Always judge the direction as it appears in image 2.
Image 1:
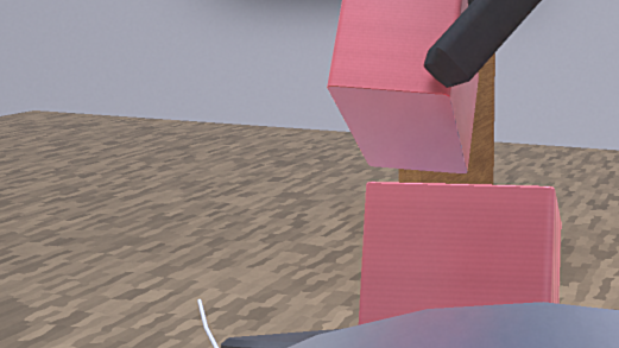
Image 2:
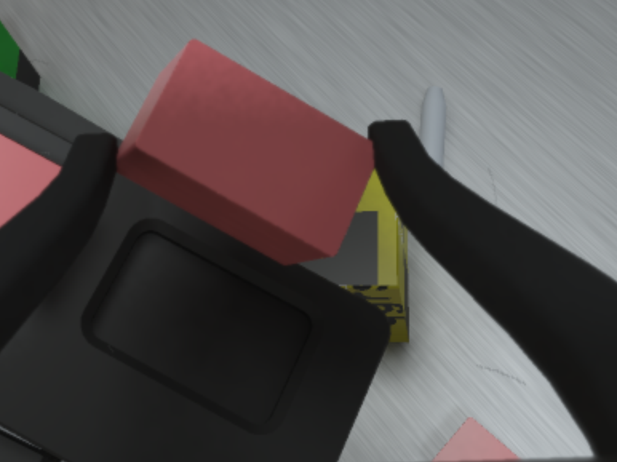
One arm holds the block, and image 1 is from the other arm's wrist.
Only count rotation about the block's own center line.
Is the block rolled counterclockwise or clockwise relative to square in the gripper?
Clockwise
